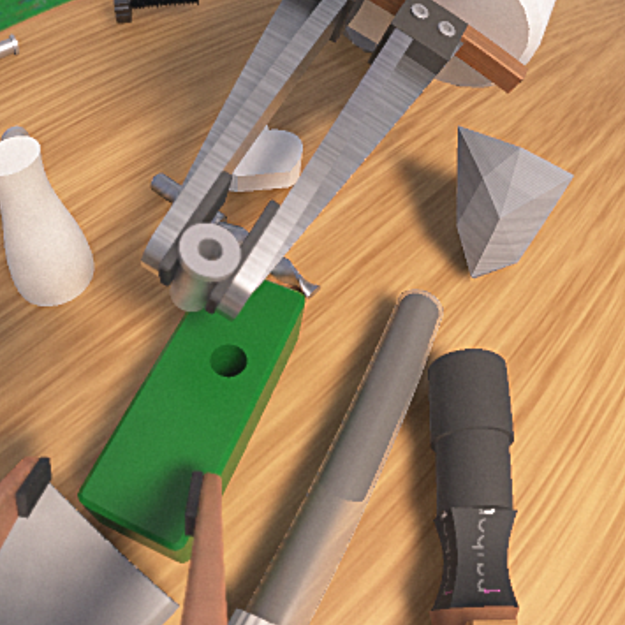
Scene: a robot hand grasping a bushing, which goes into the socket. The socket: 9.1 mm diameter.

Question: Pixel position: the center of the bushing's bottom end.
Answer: [189, 293]
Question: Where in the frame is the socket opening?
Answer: [228, 360]
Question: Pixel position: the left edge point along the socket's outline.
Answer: [209, 361]
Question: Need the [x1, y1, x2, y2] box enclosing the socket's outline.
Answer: [209, 344, 247, 377]
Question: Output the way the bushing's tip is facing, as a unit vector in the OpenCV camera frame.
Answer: [-0.27, 0.39, 0.88]
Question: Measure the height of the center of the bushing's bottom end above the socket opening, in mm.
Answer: 19.1
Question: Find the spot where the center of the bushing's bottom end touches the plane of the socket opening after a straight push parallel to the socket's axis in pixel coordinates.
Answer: [194, 338]
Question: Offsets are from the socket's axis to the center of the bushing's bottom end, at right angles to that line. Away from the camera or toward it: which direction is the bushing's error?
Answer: Away from the camera.
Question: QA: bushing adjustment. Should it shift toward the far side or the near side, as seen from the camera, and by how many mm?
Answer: Near side, 6.7 mm
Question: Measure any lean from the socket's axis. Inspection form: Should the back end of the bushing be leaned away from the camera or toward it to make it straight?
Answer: The back end should be leaned 9° away from the camera.
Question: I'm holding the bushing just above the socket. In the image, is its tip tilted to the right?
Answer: No
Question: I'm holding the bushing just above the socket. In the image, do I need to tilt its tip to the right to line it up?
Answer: Yes
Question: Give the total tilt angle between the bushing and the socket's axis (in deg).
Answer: 18
